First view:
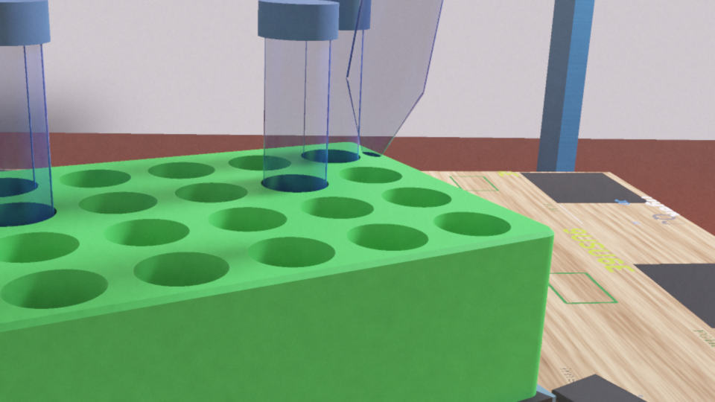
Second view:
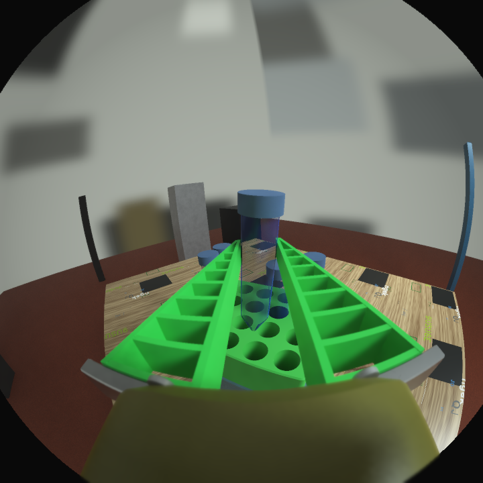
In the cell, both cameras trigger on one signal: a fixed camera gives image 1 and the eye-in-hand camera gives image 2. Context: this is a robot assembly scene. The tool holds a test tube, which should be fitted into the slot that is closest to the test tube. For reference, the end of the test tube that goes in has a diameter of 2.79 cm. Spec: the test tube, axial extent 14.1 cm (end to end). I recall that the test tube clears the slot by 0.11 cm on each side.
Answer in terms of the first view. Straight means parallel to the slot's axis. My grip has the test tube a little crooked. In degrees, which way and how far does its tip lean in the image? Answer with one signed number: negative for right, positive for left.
8°

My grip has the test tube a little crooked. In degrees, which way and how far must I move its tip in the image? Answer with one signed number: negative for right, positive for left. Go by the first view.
-8°

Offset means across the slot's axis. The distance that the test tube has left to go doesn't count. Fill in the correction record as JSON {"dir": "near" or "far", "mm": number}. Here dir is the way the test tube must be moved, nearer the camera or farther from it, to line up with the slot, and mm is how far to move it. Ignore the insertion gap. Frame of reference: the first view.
{"dir": "near", "mm": 3.9}

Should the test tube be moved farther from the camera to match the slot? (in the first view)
No

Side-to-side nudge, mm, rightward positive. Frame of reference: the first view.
7.2 mm
